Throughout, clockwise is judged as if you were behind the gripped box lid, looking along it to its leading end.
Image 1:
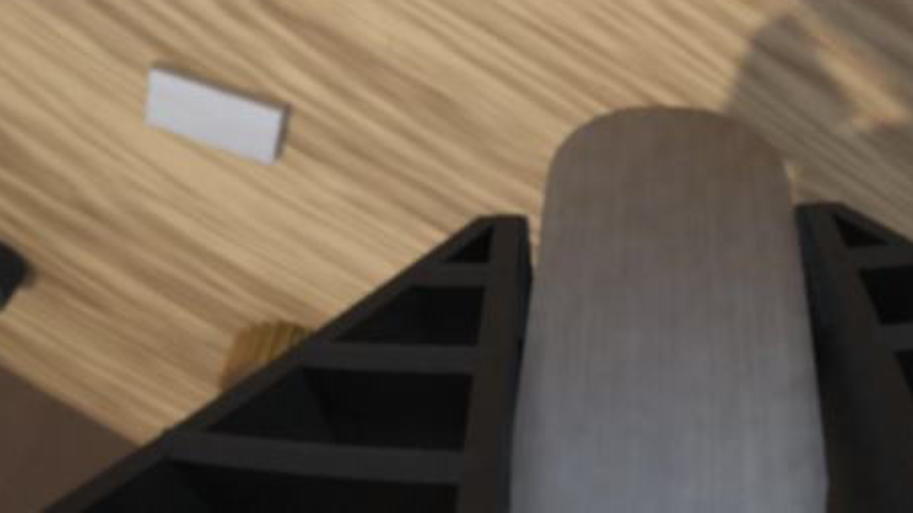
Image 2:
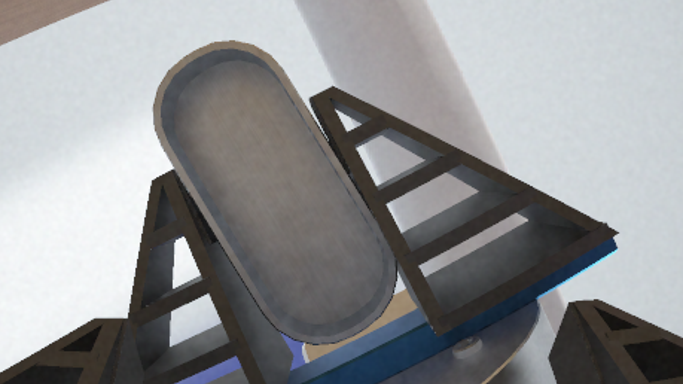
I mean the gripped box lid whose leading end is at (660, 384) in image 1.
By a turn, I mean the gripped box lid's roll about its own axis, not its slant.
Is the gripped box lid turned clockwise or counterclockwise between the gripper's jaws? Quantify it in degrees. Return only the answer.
Clockwise, 4°

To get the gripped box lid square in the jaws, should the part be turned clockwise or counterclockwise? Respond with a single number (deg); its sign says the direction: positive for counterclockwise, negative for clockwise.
+4
